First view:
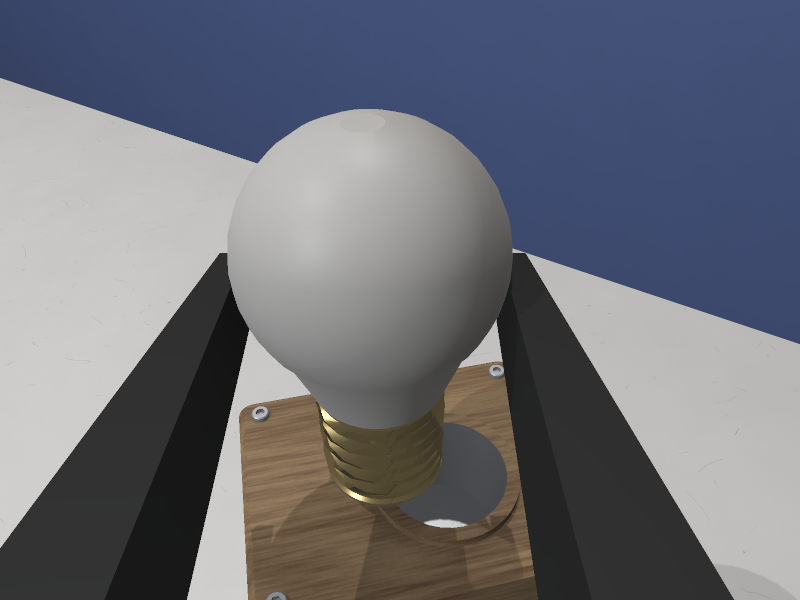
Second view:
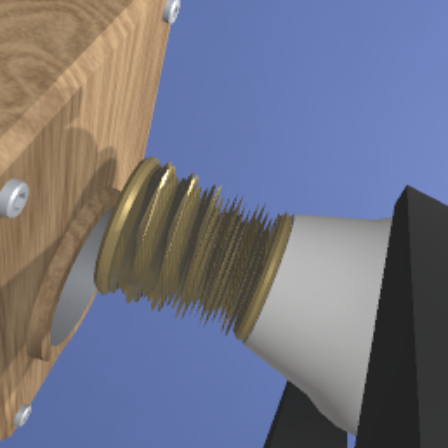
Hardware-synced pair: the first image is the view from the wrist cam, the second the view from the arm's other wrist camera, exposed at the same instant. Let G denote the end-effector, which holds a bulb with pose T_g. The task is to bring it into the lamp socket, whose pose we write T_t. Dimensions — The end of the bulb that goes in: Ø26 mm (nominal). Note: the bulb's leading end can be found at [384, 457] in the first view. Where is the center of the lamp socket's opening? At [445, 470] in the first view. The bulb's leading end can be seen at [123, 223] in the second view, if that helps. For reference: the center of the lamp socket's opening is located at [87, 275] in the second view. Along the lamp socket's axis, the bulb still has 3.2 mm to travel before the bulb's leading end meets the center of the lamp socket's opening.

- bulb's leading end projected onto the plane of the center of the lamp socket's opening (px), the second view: [104, 215]
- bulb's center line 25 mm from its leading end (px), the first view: [379, 379]
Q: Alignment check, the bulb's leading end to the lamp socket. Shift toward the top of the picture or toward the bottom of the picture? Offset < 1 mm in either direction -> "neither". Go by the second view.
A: down
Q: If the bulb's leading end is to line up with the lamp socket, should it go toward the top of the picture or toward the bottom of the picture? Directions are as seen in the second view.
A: down
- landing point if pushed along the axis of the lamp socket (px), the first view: [384, 466]
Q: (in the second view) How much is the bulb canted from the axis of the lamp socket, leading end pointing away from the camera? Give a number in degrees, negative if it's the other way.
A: 0
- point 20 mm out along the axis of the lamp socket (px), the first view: [449, 412]
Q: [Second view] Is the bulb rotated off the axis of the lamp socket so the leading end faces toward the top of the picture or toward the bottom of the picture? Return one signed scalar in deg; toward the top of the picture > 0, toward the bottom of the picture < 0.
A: -1
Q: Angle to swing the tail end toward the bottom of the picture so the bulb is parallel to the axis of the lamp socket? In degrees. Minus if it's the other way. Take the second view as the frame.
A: 1
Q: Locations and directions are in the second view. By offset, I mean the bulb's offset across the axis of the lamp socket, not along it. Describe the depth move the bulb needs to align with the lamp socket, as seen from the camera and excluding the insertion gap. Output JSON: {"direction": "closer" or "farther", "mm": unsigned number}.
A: {"direction": "farther", "mm": 7.8}
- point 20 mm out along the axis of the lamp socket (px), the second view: [195, 316]
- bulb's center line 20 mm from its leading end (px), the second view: [236, 266]
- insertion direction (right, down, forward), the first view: [0.00, 0.77, 0.64]
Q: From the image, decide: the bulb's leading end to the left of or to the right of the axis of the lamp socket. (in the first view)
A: left
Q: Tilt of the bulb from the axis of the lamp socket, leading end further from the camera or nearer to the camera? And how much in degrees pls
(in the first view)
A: 1 degree nearer
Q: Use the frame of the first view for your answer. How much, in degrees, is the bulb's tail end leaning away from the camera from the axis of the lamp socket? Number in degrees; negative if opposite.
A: 1
